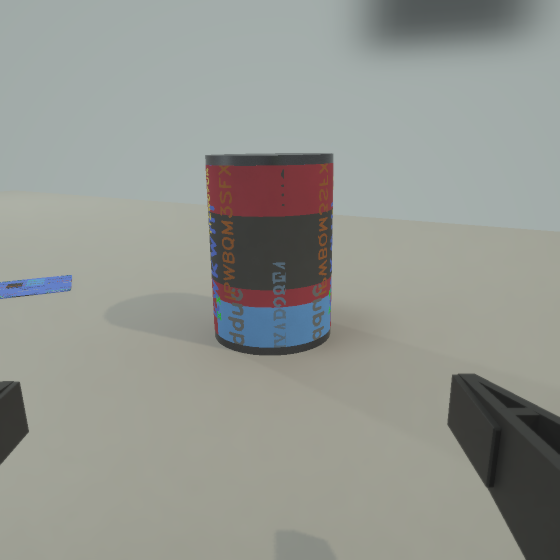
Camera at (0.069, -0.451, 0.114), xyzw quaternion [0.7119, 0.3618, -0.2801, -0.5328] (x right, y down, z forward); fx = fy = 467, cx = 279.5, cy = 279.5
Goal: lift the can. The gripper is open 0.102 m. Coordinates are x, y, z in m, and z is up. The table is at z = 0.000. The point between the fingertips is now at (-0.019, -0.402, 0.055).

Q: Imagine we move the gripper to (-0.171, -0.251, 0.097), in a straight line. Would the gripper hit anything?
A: Yes.
